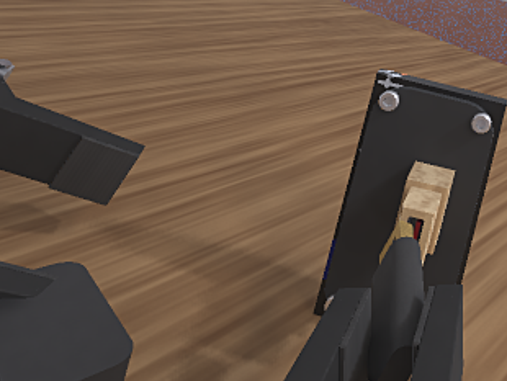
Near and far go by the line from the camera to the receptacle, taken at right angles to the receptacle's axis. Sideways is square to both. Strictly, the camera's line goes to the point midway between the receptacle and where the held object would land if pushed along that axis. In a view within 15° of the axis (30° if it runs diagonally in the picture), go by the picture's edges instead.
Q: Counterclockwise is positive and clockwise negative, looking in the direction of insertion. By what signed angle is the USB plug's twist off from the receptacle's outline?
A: -15.9°
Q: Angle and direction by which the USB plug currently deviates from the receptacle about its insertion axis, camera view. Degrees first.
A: 15.9° clockwise
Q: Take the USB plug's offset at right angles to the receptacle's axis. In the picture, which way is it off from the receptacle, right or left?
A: left
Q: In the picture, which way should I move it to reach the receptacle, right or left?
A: right
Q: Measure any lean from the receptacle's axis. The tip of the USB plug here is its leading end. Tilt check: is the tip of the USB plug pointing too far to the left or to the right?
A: left
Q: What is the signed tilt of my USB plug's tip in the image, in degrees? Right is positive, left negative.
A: -13.9°
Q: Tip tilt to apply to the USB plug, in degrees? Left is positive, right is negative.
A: -13.9°
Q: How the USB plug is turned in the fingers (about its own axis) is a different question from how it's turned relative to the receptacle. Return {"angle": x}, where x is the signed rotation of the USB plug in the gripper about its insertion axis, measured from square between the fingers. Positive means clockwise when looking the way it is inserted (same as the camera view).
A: {"angle": 31.1}
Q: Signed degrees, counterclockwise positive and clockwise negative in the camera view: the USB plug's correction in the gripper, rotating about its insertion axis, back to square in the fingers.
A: 31.1°
